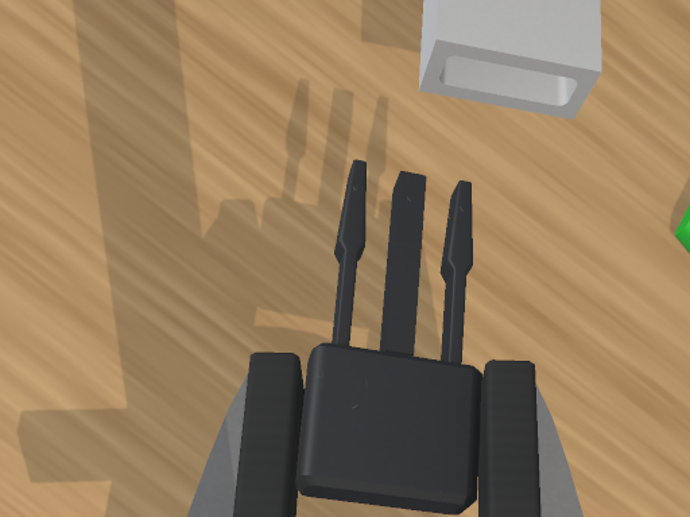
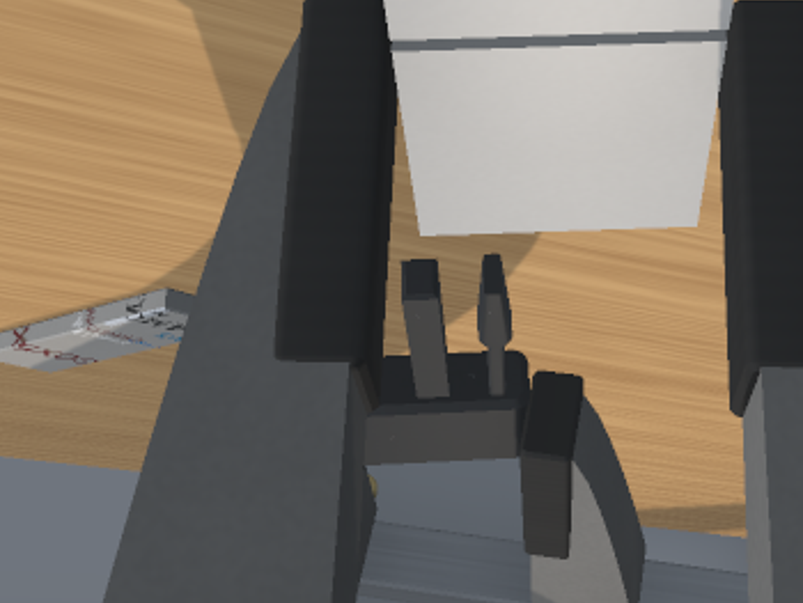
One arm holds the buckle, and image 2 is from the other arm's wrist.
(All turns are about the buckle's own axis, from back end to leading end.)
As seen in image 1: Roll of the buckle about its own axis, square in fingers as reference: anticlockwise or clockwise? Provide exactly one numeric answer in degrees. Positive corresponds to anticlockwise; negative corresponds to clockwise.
-12
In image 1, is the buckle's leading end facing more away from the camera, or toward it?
Away
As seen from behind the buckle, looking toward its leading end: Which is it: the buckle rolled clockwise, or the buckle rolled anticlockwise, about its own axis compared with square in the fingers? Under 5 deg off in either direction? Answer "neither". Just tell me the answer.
Clockwise
